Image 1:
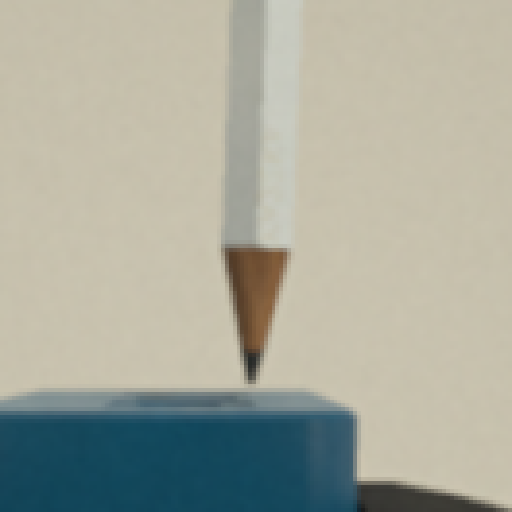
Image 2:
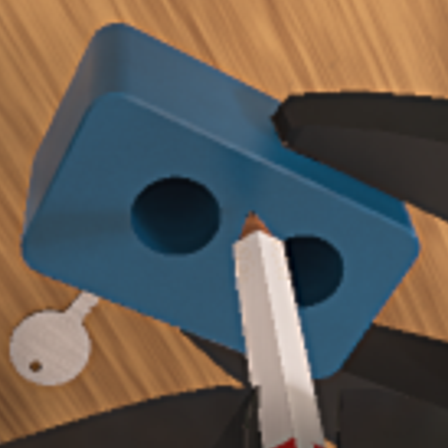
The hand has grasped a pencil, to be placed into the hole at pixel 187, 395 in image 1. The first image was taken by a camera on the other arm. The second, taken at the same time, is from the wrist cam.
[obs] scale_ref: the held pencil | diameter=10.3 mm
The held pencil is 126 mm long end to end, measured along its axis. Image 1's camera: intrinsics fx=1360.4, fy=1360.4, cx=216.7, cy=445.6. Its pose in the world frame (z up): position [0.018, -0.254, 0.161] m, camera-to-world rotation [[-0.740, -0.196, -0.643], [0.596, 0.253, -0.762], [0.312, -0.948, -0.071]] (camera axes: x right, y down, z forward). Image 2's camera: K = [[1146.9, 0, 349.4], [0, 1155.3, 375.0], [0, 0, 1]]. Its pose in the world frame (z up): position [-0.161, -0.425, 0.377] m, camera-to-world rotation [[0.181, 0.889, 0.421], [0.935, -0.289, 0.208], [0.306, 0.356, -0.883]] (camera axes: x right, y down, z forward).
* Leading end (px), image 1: (251, 383)
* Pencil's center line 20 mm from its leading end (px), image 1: (257, 227)
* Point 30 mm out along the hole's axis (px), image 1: (186, 174)
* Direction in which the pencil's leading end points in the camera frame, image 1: [-0.04, 1.00, 0.05]
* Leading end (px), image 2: (250, 212)
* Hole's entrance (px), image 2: (175, 217)
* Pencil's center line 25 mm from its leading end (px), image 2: (262, 276)
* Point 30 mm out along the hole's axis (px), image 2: (181, 302)
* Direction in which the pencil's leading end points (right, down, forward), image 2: [-0.15, -0.58, 0.80]
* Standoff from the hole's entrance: 2 mm
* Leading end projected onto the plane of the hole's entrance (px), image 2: (250, 207)
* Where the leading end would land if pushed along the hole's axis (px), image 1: (251, 398)
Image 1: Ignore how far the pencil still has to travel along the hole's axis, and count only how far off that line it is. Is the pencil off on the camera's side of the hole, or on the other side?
the camera's side
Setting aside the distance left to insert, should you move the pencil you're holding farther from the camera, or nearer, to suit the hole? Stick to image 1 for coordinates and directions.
Farther
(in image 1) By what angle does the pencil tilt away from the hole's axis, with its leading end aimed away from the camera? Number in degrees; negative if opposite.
-1
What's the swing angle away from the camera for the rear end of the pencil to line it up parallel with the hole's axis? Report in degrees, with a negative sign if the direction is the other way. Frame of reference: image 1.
-1
